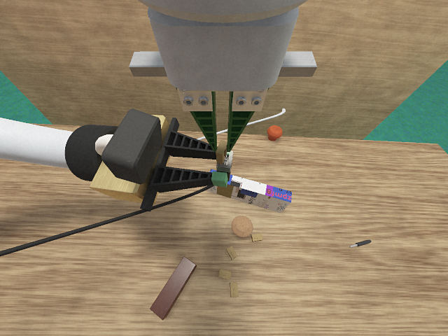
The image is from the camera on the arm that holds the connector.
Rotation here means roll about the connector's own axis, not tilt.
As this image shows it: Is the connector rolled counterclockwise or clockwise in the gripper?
clockwise
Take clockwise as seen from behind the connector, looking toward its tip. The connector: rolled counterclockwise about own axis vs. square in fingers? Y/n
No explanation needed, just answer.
no
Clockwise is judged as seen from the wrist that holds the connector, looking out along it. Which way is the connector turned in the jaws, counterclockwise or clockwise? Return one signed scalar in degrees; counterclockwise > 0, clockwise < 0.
-18
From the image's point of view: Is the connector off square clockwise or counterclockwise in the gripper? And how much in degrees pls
clockwise, 18°
